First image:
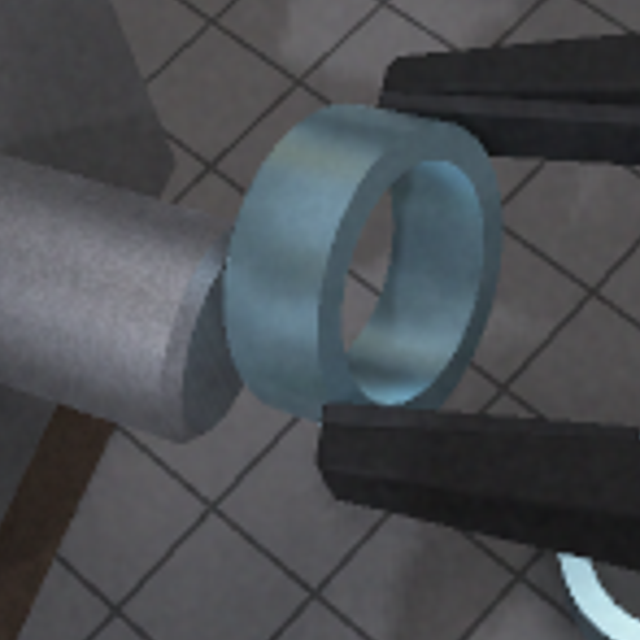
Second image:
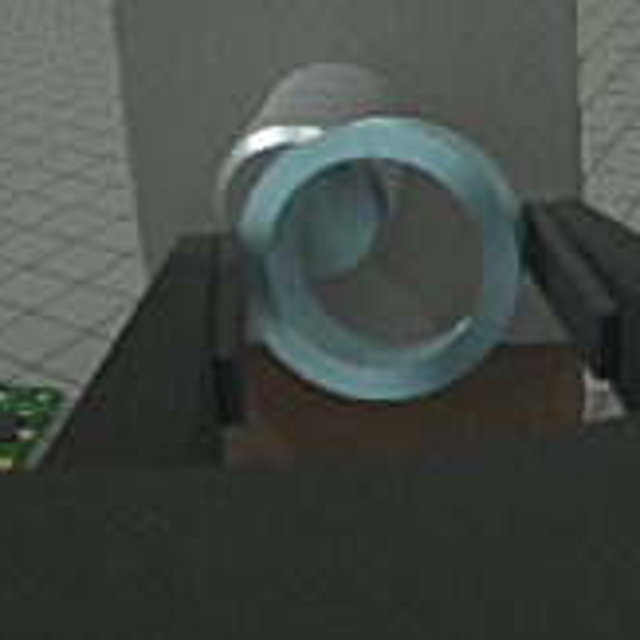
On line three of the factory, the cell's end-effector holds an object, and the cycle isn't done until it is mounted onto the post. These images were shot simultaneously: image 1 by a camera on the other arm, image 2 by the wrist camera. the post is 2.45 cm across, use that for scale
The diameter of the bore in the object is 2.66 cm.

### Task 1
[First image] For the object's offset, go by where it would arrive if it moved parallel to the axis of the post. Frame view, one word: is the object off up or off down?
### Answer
up
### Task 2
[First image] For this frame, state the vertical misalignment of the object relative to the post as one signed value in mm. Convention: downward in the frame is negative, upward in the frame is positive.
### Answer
+11.3 mm
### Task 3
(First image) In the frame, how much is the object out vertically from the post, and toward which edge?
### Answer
11.3 mm, toward the top edge
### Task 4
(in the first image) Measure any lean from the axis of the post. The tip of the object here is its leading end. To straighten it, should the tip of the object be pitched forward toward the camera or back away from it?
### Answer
The tip should be pitched forward toward the camera.
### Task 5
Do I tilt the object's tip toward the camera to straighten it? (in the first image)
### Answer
Yes.
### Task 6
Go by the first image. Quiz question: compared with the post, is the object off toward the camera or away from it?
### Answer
Away from it
